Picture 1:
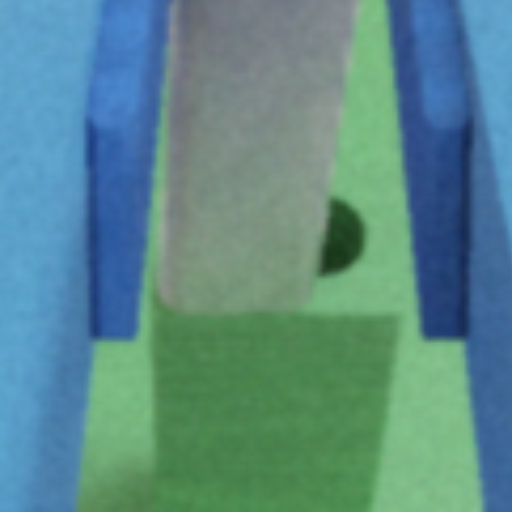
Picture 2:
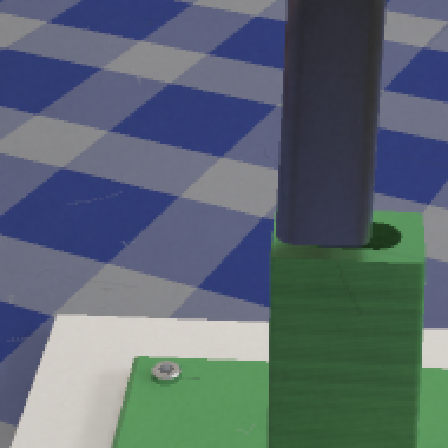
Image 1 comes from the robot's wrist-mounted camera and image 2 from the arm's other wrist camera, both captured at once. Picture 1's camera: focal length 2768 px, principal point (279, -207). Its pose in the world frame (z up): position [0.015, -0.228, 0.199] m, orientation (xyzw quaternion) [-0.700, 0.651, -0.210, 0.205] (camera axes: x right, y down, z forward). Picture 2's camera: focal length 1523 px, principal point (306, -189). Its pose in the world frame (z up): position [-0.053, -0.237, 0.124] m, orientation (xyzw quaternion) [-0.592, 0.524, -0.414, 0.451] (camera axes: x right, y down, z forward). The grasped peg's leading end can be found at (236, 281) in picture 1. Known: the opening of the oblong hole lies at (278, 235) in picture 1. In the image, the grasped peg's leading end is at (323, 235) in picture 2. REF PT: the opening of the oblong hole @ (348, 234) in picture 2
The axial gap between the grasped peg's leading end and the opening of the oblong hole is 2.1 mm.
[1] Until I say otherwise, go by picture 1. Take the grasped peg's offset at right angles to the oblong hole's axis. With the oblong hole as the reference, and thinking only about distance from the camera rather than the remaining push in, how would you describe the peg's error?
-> Closer to the camera than the target
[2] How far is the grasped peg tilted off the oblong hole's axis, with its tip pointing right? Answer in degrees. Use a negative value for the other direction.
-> -1.7
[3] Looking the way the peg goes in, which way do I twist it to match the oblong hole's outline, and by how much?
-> Clockwise, 3.3°
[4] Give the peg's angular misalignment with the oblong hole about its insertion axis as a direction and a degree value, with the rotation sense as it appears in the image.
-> anticlockwise 3.3 deg
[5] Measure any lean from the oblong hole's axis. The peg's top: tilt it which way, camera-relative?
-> Toward the camera.
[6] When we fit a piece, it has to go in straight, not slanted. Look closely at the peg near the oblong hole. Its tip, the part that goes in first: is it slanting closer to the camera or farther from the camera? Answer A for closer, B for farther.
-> A
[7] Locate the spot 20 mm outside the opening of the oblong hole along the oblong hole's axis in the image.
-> (287, 80)
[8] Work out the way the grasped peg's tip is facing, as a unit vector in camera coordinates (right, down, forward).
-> [-0.06, 0.58, 0.81]
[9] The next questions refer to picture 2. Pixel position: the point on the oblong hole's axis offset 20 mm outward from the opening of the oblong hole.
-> (353, 55)
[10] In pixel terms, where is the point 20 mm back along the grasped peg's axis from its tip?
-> (333, 49)
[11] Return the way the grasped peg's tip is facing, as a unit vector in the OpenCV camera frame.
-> [-0.05, 0.97, 0.22]
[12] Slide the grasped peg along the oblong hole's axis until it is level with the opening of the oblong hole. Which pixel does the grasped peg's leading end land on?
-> (322, 254)
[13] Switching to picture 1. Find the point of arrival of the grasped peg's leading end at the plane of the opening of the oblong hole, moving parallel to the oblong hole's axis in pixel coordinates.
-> (236, 295)
